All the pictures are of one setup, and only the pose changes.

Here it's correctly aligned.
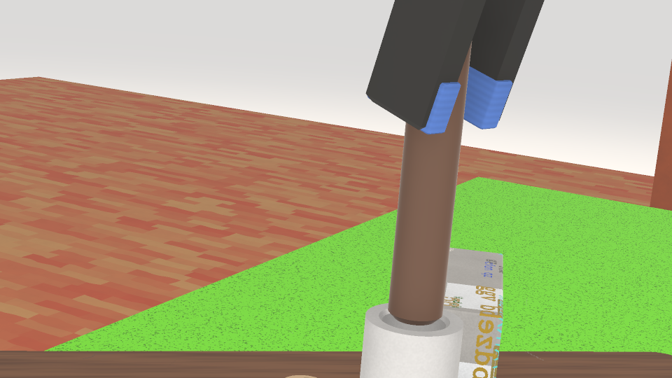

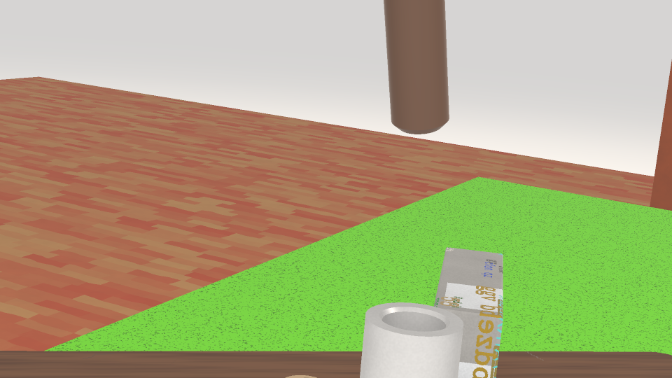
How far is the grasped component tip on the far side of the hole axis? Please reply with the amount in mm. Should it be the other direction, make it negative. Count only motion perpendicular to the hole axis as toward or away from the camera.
-4.6
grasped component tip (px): x=420, y=125
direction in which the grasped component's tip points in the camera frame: [0.08, 0.90, 0.43]
